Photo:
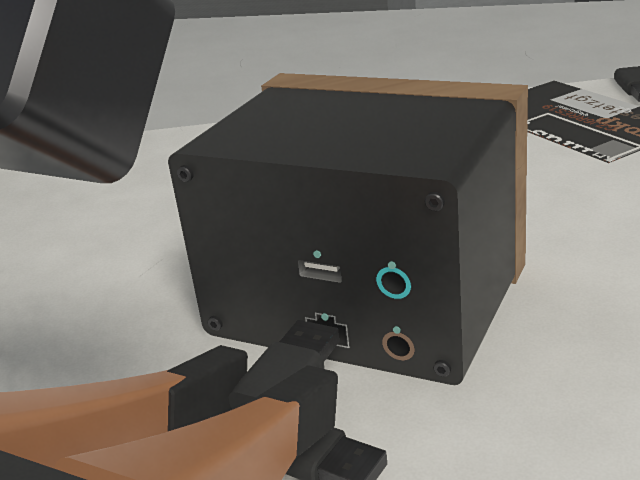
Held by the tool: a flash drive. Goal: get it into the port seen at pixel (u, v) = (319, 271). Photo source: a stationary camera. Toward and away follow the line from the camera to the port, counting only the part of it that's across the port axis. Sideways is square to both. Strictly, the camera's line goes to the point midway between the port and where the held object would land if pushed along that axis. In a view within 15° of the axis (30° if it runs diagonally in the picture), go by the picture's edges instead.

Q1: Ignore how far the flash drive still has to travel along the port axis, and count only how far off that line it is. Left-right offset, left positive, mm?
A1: -9.7 mm

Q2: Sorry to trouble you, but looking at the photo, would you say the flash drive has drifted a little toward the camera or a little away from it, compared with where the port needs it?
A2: away

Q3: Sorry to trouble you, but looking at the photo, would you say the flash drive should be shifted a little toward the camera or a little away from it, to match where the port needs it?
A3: toward
